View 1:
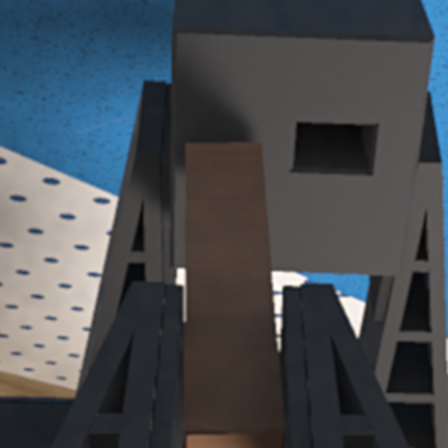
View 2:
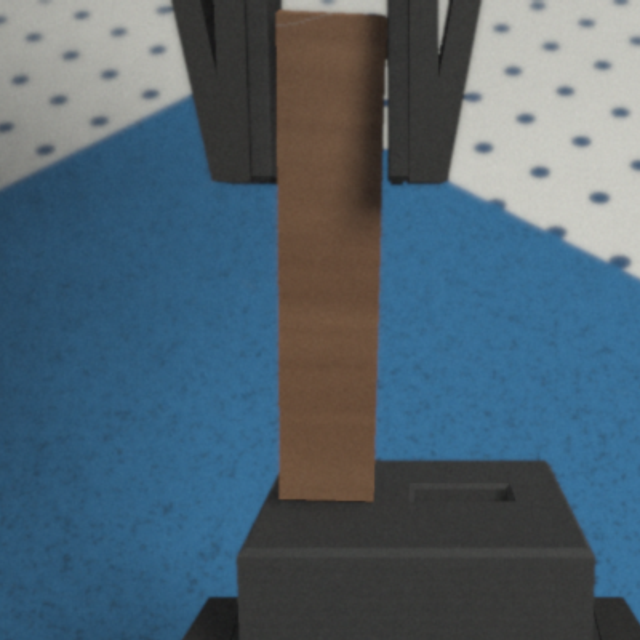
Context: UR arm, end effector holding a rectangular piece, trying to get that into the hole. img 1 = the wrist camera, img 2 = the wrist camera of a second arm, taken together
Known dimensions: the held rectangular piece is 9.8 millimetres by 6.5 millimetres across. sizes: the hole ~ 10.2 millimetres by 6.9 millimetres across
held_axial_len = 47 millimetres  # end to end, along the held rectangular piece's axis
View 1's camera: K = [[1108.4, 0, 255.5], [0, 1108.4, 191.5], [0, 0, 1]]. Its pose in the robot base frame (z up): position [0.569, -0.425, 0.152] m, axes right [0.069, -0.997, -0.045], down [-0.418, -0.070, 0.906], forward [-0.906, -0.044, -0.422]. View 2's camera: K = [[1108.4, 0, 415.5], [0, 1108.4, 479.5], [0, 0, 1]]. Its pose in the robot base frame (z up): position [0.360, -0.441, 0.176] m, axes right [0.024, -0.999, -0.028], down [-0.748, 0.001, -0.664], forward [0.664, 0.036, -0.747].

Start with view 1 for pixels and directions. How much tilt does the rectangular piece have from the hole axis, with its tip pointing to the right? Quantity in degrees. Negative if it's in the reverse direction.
-1
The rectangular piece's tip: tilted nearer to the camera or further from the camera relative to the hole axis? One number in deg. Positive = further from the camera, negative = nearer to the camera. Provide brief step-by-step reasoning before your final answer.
If it were straight, the rectangular piece would be seen about 30° from end-on
It's seen about 37° from end-on
Its rear end leans 37 - 30 = 7° further from the camera, so its tip points nearer to the camera
=> -7
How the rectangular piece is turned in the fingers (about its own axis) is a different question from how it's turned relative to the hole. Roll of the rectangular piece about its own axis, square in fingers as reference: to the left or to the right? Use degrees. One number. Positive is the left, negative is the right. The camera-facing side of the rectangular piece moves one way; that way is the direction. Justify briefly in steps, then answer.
Across its tip, its midline runs from (186, 161) to (260, 160)
Square in the fingers, that would run from (186, 161) to (260, 160)
So it's rolled about 0°
=> 0
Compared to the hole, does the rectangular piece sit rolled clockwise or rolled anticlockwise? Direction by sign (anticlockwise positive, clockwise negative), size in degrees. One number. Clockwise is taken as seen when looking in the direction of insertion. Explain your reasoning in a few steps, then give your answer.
Across its tip, its midline runs from (186, 161) to (260, 160)
Matched to the hole, that would run from (186, 160) to (260, 161)
So it's rolled about 2° anticlockwise
=> 2
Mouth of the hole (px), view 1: (333, 148)
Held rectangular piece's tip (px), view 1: (223, 161)
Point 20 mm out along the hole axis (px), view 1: (345, 231)
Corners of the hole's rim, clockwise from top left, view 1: (296, 123), (374, 126), (369, 172), (292, 169)
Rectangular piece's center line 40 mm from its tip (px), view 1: (232, 396)
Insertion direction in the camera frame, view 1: [-0.01, -0.52, 0.86]
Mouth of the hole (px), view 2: (461, 492)
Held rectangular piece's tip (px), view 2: (328, 490)
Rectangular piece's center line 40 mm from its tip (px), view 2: (332, 97)
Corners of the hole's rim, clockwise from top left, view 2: (414, 484), (505, 484), (510, 500), (414, 500)
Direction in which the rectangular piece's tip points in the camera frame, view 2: [-0.04, 0.93, 0.38]
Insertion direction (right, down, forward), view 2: [0.00, 0.97, 0.25]
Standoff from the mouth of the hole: 0.7 mm
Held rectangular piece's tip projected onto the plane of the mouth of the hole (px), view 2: (328, 497)
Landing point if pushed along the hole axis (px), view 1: (223, 158)
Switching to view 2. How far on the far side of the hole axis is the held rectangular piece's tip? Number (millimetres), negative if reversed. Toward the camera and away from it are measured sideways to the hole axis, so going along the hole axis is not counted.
-1.9
